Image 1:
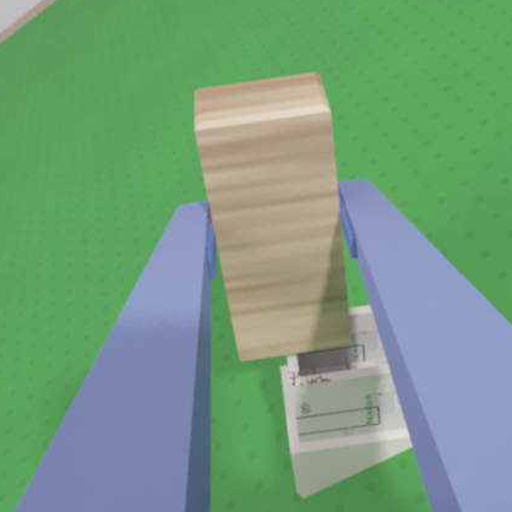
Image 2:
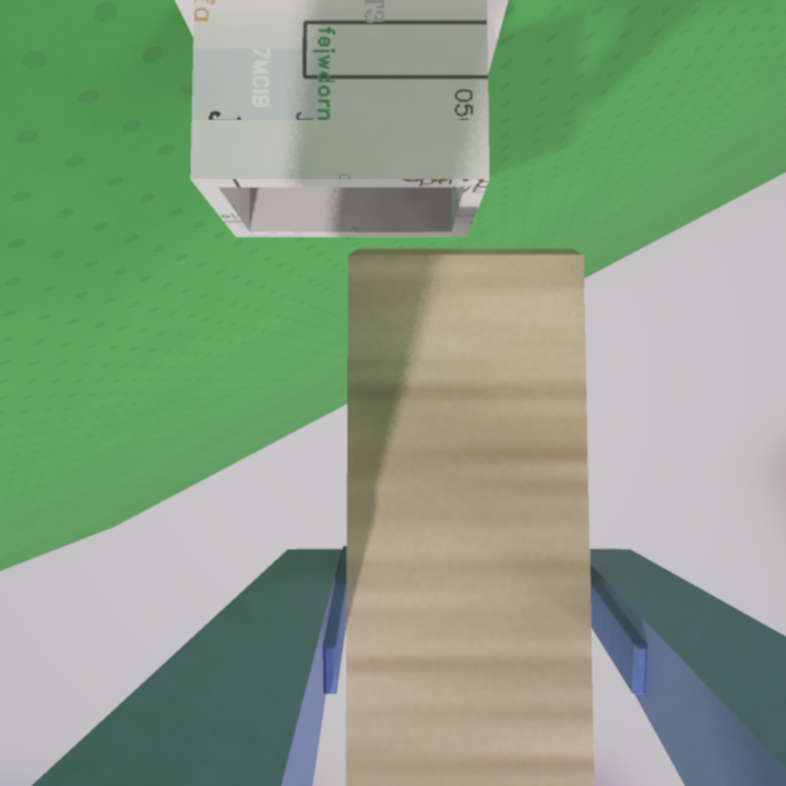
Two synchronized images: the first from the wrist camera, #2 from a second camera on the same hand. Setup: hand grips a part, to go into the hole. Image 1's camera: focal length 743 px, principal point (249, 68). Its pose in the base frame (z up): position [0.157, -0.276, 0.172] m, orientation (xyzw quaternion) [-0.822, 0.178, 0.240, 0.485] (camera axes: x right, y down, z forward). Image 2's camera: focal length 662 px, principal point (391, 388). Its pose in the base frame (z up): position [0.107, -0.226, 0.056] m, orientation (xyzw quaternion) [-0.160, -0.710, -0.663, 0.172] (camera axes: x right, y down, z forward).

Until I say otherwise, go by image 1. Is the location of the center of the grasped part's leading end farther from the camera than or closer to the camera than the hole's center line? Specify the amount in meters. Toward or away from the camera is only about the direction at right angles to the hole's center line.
0.0011 m closer
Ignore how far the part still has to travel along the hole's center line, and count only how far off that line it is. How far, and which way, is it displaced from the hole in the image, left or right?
14.4 mm left
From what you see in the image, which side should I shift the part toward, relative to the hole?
The right
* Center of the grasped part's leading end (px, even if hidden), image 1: (292, 331)
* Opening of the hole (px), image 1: (351, 341)
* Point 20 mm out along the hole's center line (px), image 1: (345, 283)
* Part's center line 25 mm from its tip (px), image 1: (282, 256)
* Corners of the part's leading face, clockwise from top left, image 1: (241, 317), (338, 304), (347, 345), (244, 360)
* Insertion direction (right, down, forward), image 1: [0.13, 0.87, 0.47]
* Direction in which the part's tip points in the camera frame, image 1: [0.13, 0.87, 0.47]
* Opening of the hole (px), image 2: (346, 211)
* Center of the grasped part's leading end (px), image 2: (458, 263)
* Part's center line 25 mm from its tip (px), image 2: (460, 459)
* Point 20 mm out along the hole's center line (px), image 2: (345, 365)
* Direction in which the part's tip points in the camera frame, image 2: [0.00, -1.00, 0.07]
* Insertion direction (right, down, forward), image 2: [0.00, -1.00, 0.07]
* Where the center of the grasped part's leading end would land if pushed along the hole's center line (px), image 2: (458, 210)
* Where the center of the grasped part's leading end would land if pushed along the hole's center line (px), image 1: (295, 350)
